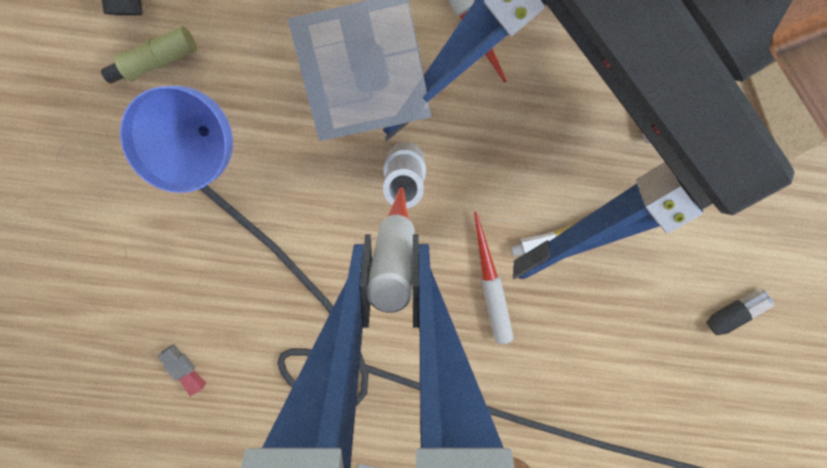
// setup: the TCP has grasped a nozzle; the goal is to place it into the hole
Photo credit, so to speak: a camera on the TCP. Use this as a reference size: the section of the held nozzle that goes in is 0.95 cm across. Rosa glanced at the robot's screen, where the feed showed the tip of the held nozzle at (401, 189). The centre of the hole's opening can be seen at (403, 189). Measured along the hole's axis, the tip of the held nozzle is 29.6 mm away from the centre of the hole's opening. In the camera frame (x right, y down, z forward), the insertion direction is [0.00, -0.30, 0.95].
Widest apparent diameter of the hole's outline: 29 px
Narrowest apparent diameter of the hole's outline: 28 px
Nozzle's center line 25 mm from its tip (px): (398, 211)
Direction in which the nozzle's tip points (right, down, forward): [0.02, -0.39, 0.92]
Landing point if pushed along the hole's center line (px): (402, 175)
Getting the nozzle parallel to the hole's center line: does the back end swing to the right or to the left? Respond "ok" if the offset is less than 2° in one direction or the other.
ok
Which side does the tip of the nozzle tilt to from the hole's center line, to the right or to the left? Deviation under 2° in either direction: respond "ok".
ok
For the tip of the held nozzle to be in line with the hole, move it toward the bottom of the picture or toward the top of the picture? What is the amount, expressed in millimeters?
6.2 mm down
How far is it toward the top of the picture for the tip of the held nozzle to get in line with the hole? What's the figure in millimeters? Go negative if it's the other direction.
-6.2
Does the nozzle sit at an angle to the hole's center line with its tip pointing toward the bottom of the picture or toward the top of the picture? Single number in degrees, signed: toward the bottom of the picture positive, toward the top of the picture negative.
-6
